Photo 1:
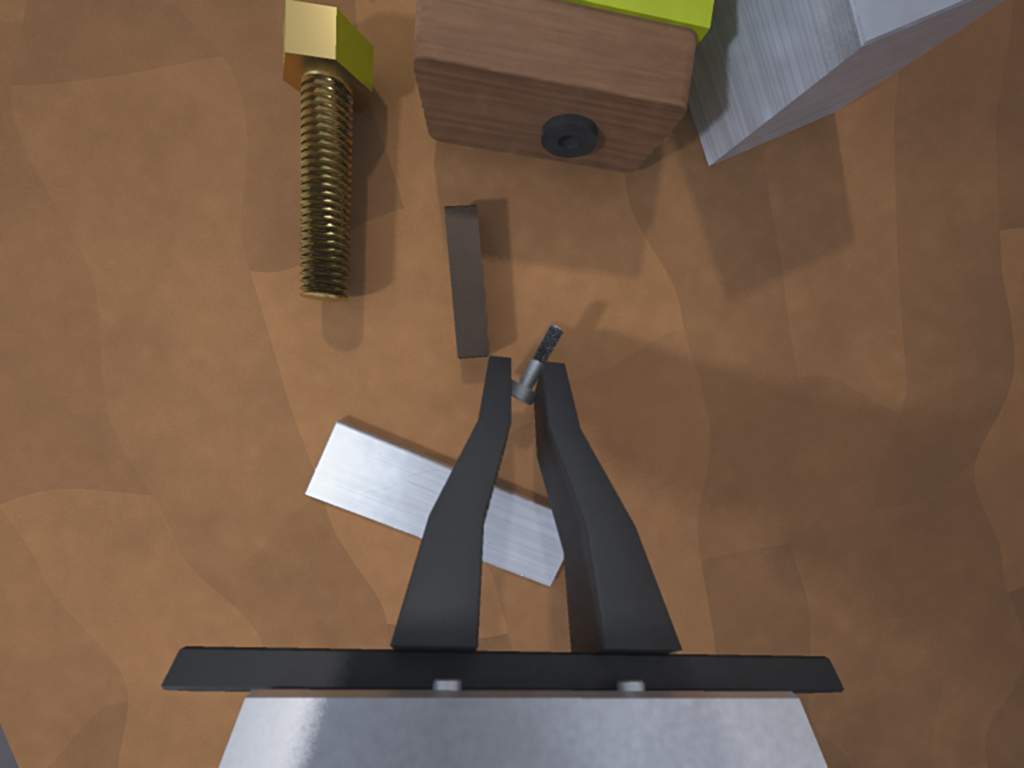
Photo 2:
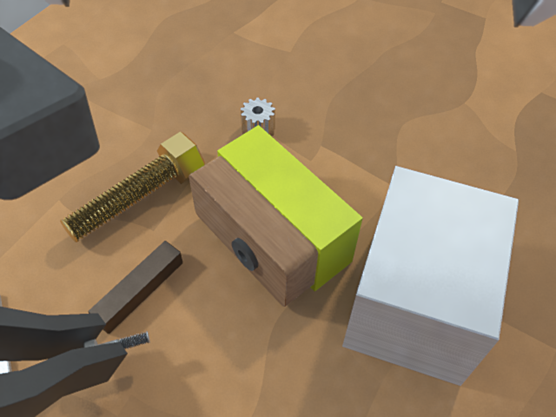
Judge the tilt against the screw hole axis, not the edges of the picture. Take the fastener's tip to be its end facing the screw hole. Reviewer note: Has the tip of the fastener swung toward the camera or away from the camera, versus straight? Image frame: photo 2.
The tip has swung 10° toward the camera.
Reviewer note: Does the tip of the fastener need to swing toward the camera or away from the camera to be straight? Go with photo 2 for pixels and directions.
The tip needs to swing 10° away from the camera.
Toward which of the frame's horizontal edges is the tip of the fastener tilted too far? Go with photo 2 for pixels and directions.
Toward the bottom edge
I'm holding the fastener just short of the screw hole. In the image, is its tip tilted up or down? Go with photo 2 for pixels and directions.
Down
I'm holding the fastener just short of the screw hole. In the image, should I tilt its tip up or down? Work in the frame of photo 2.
Up
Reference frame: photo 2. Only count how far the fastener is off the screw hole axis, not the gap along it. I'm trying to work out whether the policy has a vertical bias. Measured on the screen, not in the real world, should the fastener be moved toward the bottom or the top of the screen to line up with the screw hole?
Top
